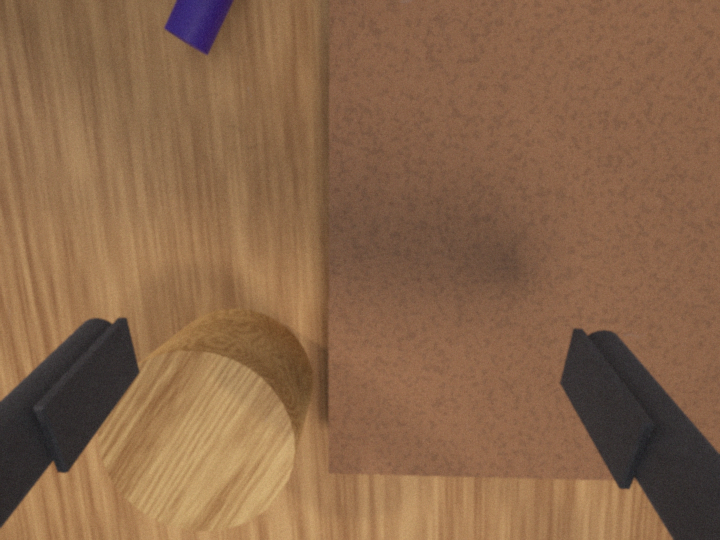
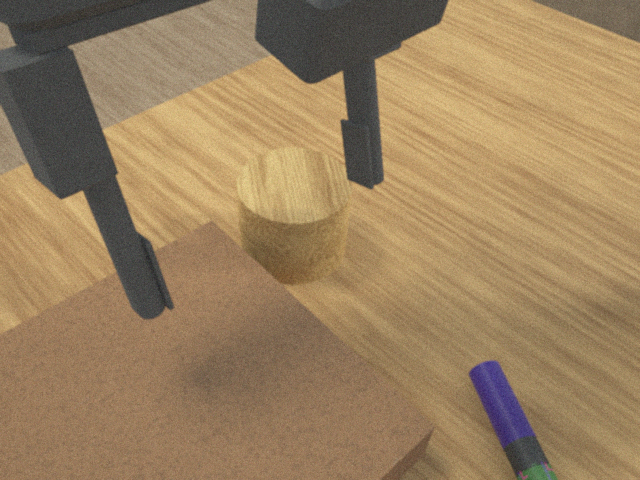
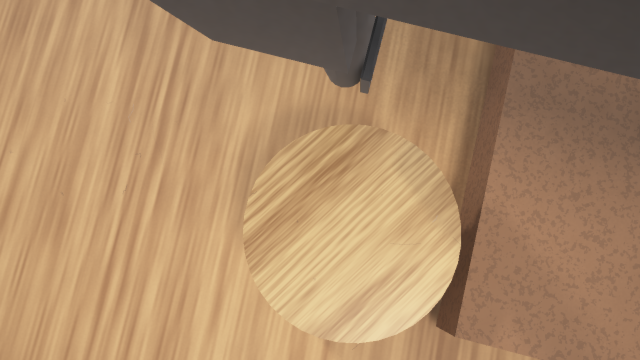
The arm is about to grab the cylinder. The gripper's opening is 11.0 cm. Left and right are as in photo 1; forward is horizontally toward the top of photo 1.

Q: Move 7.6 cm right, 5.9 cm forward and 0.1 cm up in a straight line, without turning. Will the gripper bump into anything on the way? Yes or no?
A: No
